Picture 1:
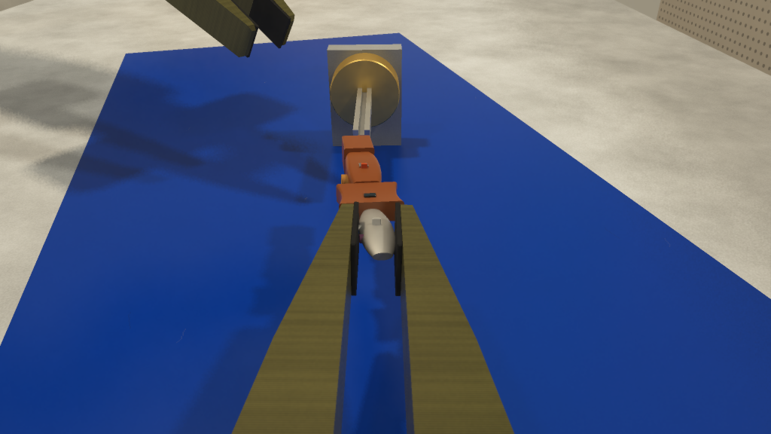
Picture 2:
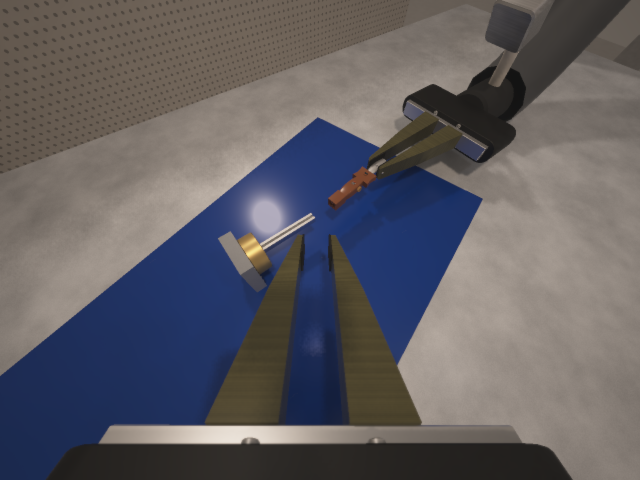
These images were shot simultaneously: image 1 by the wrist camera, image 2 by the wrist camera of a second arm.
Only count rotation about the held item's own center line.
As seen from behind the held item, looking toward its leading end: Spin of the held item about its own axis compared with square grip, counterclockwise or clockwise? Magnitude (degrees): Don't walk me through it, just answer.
0°
